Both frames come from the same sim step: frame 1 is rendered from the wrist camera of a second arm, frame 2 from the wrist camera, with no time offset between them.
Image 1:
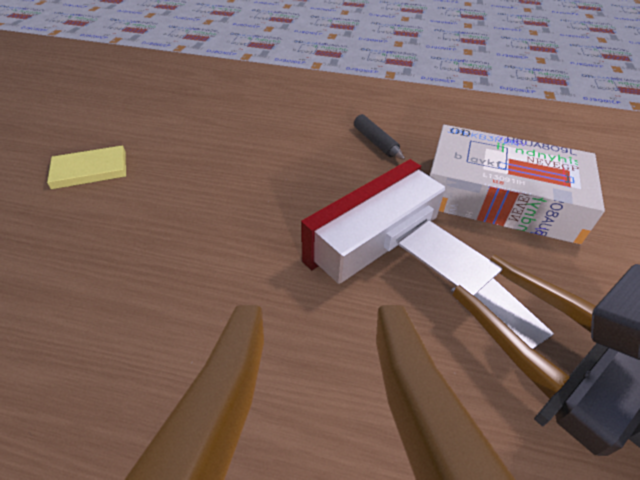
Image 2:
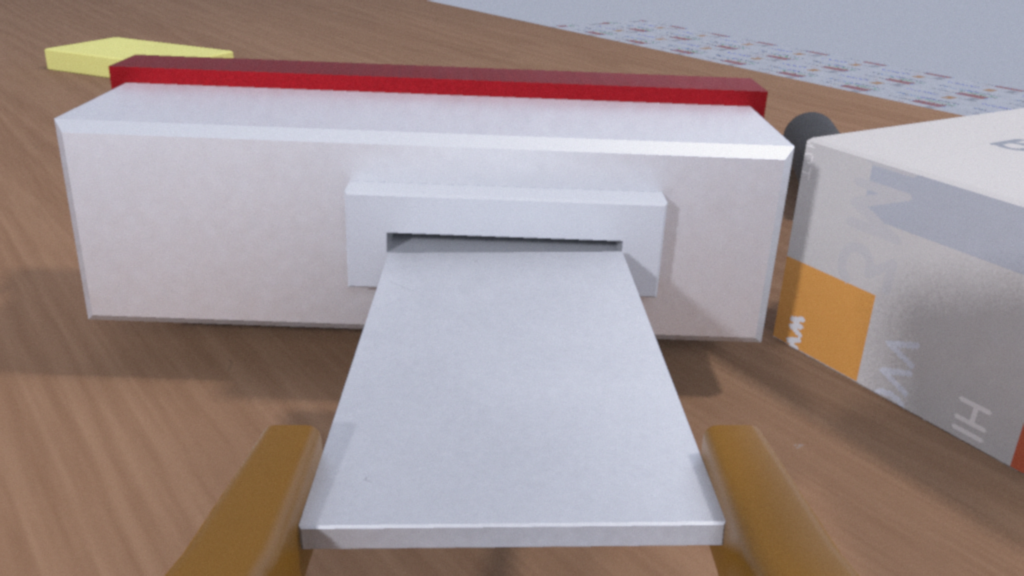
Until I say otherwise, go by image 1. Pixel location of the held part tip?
(414, 232)

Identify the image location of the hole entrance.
(411, 229)

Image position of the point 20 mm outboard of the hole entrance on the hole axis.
(432, 244)

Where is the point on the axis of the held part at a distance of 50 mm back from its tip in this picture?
(468, 269)

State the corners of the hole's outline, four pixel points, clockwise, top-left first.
(396, 239), (427, 218), (426, 221), (395, 242)

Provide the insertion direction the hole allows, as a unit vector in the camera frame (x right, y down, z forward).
[-0.64, -0.57, 0.51]

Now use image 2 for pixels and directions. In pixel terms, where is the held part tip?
(505, 259)

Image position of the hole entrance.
(504, 246)

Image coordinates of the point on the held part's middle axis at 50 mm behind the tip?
(510, 435)

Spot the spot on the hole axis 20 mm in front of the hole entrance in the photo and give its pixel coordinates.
(503, 301)

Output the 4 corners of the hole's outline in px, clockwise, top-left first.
(386, 232), (623, 240), (621, 260), (386, 252)

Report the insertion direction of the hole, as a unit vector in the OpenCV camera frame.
[0.00, -0.41, 0.91]

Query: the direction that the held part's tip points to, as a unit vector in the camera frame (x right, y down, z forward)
[-0.02, -0.38, 0.93]

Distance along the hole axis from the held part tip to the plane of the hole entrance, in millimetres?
2.3 mm

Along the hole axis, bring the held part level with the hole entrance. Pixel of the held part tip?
(505, 253)

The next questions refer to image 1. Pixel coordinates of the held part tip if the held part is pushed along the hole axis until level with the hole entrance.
(411, 230)

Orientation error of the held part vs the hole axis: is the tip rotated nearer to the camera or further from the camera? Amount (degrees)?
further, 1 deg

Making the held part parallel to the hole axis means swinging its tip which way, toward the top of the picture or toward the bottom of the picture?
up

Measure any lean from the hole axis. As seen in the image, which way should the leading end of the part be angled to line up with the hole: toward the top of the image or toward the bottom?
top

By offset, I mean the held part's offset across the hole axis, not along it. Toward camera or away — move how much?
1.0 mm toward the camera.

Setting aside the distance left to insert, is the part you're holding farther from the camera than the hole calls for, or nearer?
Farther

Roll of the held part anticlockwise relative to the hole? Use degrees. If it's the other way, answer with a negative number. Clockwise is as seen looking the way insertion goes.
2

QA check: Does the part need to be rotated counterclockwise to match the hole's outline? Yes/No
No

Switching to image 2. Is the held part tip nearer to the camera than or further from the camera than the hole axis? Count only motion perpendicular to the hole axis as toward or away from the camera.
further

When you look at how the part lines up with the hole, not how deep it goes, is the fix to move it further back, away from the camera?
No
